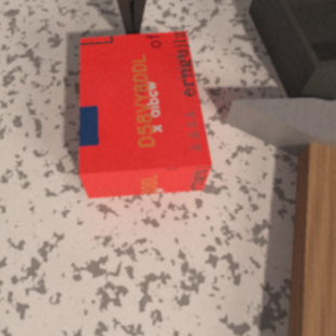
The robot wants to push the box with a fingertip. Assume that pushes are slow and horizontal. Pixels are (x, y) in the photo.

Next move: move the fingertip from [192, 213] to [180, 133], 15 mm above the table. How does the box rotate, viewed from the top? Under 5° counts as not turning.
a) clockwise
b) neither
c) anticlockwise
c
